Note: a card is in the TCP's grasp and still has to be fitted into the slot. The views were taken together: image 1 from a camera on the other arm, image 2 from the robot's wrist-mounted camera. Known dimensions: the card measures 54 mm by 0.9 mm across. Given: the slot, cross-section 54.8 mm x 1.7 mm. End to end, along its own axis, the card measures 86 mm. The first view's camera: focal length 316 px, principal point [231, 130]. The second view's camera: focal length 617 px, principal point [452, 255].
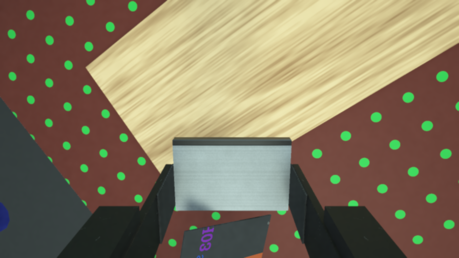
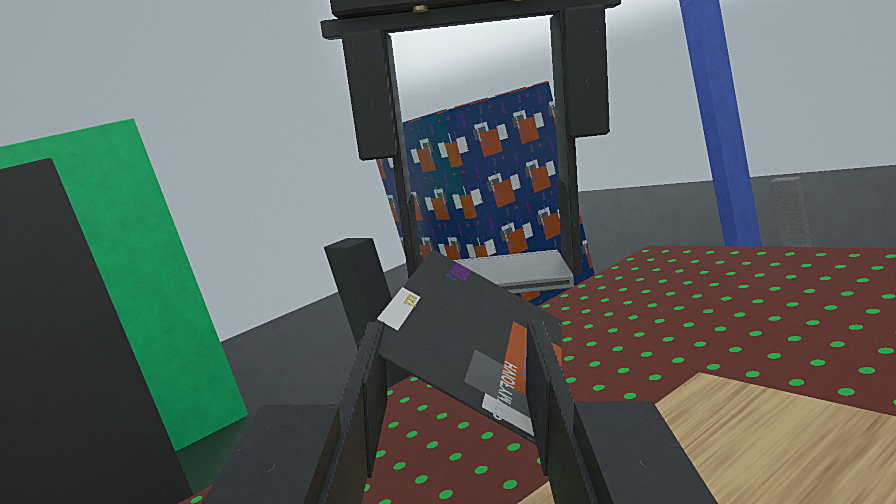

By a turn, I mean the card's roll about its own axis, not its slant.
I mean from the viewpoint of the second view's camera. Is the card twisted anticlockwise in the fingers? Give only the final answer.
No

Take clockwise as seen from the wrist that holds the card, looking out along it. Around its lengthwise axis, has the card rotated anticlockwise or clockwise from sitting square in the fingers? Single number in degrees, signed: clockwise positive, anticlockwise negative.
28
